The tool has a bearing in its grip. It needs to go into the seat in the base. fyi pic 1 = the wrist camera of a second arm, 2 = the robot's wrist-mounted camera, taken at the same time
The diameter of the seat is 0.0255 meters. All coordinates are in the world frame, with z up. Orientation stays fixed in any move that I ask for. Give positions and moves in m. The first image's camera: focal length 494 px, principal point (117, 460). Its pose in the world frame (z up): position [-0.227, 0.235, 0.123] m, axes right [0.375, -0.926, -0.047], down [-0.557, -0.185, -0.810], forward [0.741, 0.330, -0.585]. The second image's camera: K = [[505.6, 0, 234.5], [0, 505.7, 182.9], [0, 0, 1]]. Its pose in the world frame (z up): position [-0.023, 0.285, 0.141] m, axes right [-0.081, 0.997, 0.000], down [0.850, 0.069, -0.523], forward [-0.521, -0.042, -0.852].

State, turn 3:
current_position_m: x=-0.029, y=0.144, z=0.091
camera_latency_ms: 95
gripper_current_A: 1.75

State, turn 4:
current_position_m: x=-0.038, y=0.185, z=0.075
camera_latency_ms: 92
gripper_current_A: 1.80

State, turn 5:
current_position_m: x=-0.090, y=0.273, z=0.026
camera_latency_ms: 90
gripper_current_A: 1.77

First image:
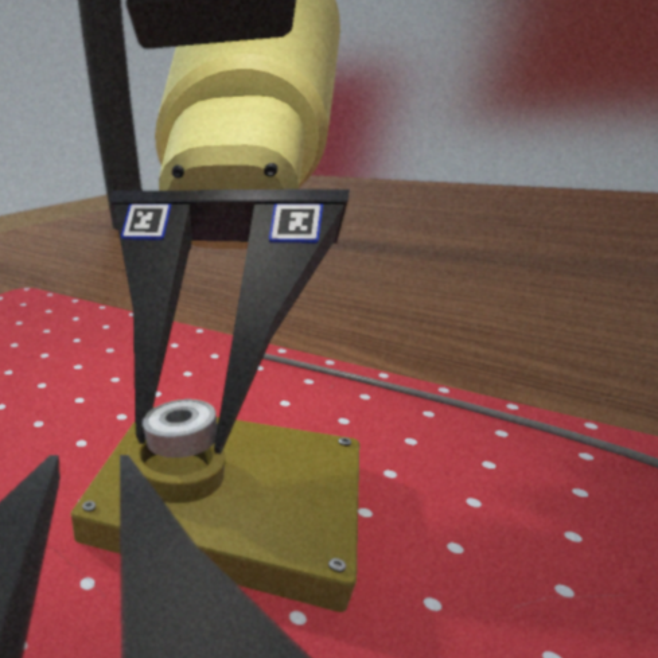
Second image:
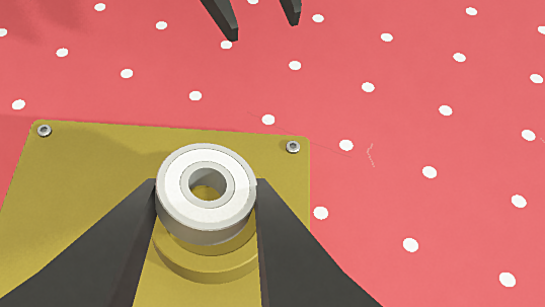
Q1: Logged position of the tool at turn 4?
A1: x=-0.038, y=0.185, z=0.075
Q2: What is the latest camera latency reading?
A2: 90 ms
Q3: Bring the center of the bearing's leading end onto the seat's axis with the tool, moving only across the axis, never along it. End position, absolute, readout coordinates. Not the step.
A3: x=-0.091, y=0.275, z=0.026
